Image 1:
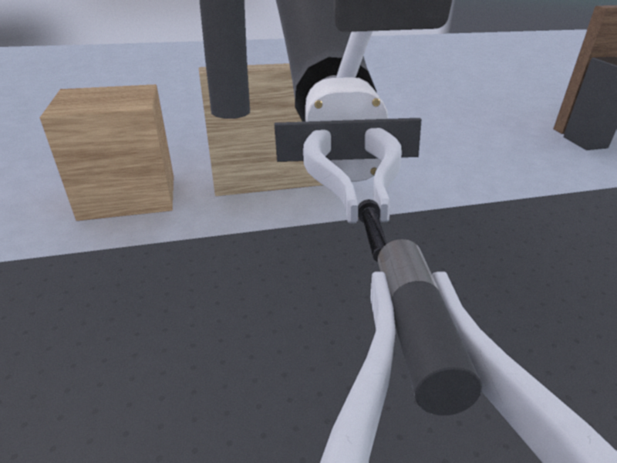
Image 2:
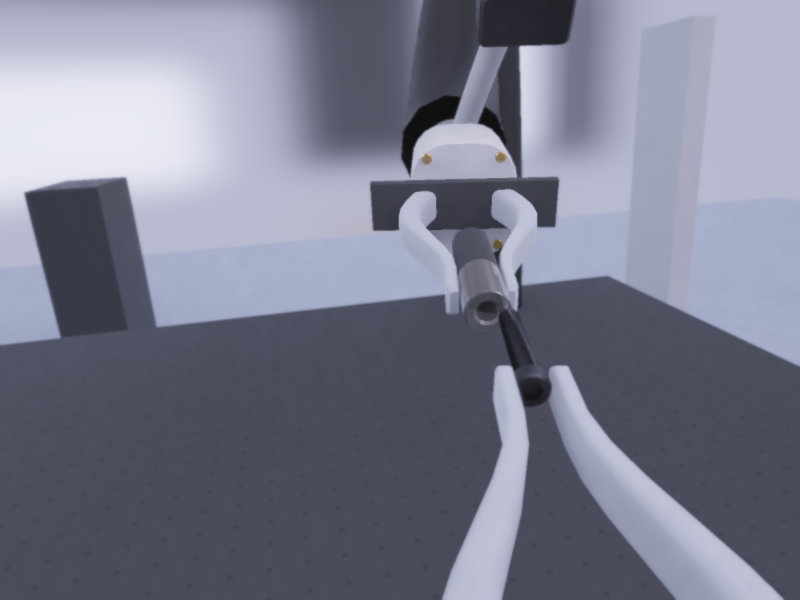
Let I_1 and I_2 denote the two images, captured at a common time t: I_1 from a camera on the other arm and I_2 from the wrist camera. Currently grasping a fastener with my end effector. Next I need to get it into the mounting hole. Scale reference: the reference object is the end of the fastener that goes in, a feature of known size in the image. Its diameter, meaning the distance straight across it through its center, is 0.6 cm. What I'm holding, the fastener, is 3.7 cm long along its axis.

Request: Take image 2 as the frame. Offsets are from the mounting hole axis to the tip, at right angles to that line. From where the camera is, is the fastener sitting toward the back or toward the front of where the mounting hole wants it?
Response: back
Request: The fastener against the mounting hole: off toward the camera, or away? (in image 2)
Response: away
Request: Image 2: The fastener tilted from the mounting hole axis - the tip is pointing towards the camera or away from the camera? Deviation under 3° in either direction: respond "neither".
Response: neither
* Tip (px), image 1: (381, 255)
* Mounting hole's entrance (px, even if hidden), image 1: (399, 258)
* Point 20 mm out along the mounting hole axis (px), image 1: (389, 229)
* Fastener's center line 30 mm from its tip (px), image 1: (370, 216)
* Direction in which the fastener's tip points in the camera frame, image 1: [0.02, 0.46, -0.89]
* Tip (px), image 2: (508, 316)
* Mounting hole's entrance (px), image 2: (487, 312)
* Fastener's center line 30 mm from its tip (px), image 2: (527, 375)
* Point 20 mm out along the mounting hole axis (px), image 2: (497, 348)
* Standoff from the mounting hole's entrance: 2.2 mm
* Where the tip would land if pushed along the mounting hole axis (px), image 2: (507, 313)
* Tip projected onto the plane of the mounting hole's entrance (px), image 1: (382, 258)
